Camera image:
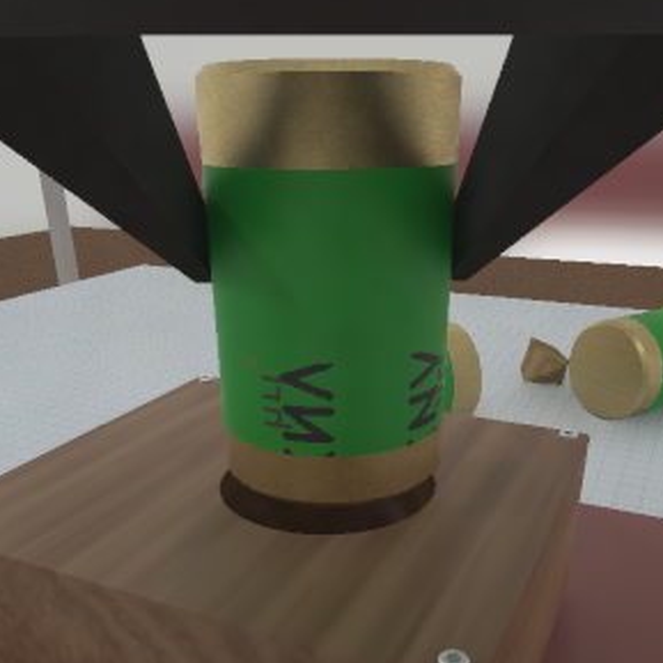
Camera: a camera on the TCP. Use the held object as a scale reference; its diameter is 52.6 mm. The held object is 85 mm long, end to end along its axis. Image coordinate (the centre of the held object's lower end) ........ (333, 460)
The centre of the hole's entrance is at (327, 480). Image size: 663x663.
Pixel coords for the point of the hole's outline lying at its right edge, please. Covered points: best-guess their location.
(434, 479)
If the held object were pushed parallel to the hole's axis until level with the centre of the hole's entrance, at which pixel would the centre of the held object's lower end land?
(334, 476)
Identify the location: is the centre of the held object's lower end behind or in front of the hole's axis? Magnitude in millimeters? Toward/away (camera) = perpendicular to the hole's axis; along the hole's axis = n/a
behind, 2.7 mm
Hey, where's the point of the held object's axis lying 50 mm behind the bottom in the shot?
(331, 252)
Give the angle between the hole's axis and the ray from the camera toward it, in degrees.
64 deg
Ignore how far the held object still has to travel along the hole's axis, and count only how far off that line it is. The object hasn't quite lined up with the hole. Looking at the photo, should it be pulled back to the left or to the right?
It should be pulled back to the left.
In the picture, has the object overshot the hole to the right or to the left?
It has overshot to the right.
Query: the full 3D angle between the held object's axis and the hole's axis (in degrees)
0 deg
